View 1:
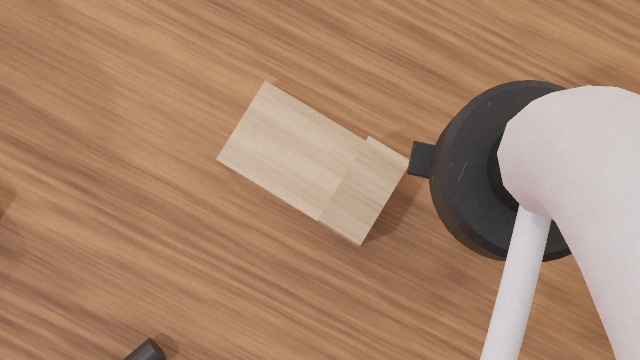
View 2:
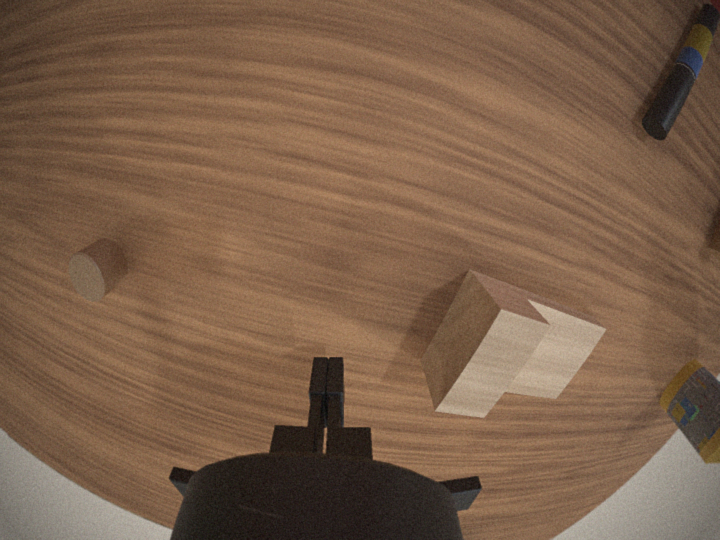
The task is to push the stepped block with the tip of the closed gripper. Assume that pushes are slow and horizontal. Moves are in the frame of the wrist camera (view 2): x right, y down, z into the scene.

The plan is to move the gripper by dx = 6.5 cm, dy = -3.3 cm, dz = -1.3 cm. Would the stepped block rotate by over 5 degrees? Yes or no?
Yes

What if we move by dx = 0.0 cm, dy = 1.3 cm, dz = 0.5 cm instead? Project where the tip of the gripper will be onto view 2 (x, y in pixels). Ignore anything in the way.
(331, 395)

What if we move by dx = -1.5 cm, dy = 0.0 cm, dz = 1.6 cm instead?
(303, 364)

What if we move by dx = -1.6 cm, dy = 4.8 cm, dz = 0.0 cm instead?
(301, 457)

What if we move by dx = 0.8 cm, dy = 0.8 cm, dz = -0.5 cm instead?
(345, 395)
